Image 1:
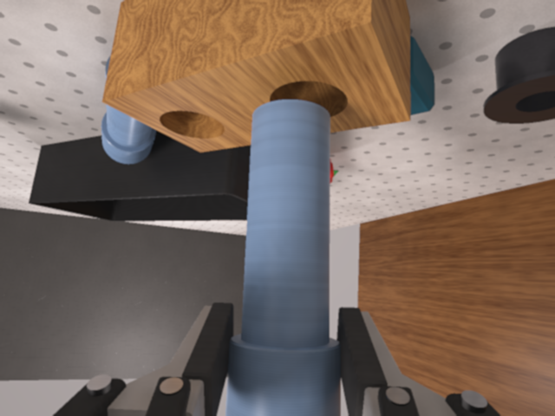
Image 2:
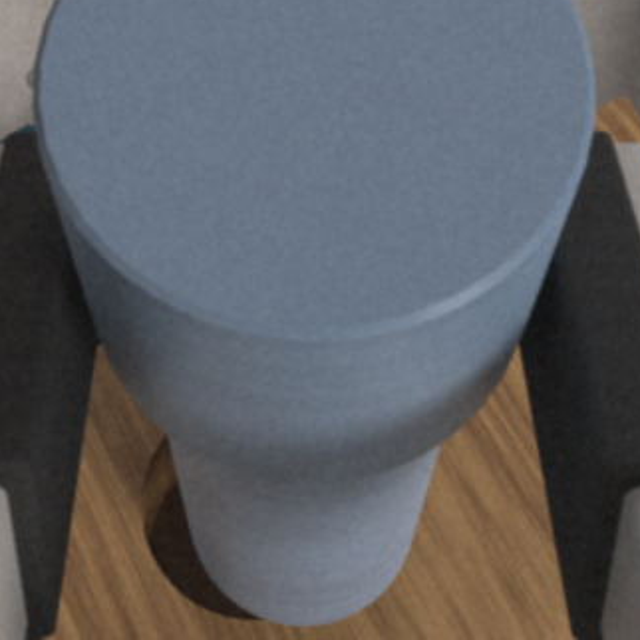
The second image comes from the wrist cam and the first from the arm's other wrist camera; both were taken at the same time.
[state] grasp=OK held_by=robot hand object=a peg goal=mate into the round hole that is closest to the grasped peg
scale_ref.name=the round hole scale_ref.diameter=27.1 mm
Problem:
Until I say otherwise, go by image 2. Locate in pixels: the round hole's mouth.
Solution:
[252, 502]

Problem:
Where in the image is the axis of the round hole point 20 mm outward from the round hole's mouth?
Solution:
[256, 455]

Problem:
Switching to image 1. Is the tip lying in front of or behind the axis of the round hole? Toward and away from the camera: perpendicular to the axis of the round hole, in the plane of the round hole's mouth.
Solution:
In front

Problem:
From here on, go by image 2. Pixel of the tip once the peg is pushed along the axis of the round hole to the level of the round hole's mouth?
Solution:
[298, 522]

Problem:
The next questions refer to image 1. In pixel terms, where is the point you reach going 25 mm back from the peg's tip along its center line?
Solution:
[289, 190]

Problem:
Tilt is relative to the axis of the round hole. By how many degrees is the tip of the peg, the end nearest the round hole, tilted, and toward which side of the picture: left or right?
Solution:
2° to the left

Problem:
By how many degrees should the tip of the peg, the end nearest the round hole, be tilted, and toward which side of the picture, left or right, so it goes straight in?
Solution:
2° to the right

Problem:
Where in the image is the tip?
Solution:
[291, 118]

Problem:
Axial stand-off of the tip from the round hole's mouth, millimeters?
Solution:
8 mm

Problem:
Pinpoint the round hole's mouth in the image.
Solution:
[308, 102]

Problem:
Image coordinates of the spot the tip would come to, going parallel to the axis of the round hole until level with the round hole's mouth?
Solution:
[292, 98]

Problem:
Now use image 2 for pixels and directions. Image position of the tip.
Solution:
[301, 506]

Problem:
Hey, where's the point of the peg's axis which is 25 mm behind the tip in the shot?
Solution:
[303, 443]

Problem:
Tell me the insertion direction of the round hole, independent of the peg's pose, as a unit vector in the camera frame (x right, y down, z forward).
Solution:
[-0.02, 0.52, 0.86]

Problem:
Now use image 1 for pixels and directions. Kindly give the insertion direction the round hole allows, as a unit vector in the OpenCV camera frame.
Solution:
[0.07, -0.98, 0.20]
